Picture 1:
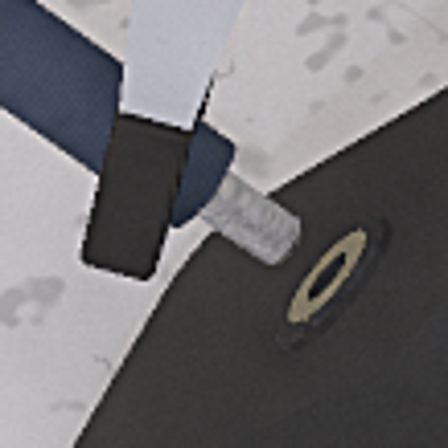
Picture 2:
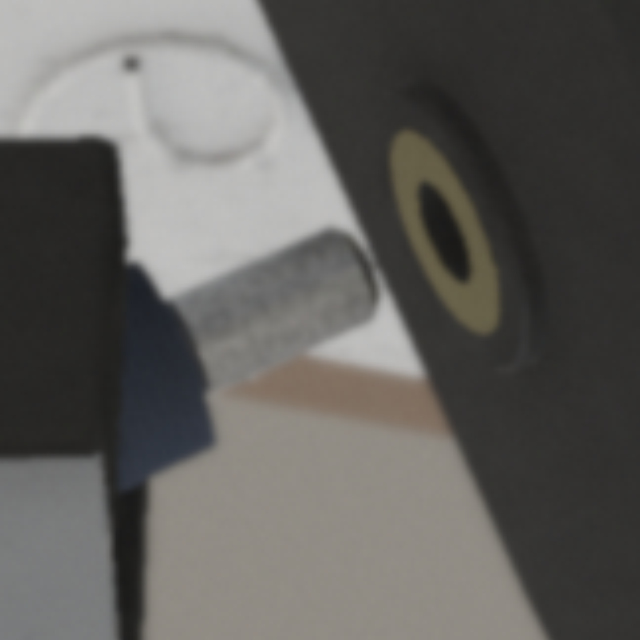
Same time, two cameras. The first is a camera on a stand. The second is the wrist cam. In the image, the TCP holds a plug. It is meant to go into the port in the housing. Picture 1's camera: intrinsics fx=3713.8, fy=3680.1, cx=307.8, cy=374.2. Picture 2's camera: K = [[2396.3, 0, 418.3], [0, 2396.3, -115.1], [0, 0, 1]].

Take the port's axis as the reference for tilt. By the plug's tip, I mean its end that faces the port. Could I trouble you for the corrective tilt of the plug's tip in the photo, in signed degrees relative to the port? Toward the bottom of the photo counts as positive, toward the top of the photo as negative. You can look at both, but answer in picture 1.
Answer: +3°
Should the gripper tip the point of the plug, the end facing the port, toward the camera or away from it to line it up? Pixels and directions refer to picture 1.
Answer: Toward the camera
